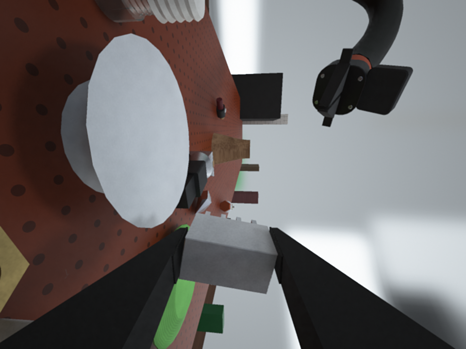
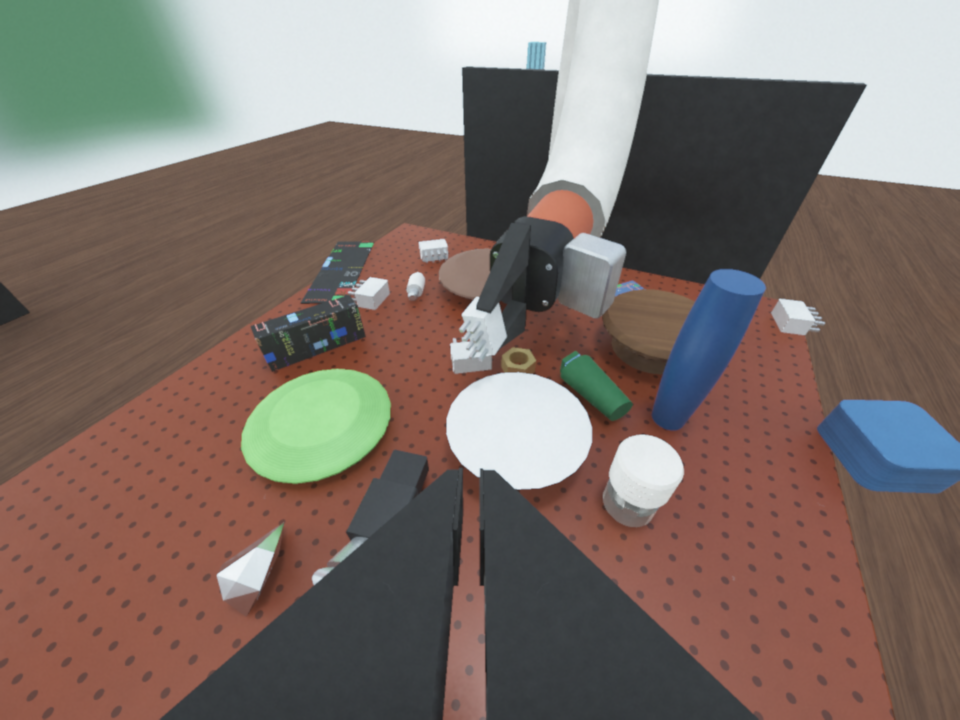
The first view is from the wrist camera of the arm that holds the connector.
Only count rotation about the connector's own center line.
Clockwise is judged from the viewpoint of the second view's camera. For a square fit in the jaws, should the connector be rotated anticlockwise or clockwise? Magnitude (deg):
12° clockwise
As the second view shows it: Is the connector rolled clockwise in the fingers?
no
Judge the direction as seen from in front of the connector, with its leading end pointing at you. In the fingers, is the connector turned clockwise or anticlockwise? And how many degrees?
12° anticlockwise
